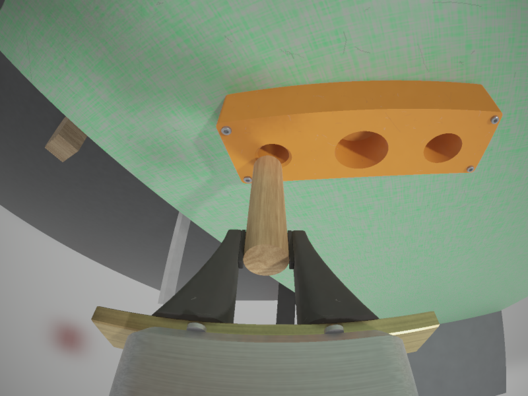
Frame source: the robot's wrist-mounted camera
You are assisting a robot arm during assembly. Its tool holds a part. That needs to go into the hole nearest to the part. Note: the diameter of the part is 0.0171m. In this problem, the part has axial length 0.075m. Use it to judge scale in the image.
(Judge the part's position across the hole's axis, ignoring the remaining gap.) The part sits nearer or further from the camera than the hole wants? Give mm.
Further, 2.3 mm.
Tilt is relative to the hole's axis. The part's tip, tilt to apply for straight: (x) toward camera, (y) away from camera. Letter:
x
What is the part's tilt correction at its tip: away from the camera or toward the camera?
The tip needs 24.4° toward the camera.
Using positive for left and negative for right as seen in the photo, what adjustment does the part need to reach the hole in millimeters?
-2.7 mm
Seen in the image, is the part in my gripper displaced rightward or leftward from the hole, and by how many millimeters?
Leftward, 2.7 mm
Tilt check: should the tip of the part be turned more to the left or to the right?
right
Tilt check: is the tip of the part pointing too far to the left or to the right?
left
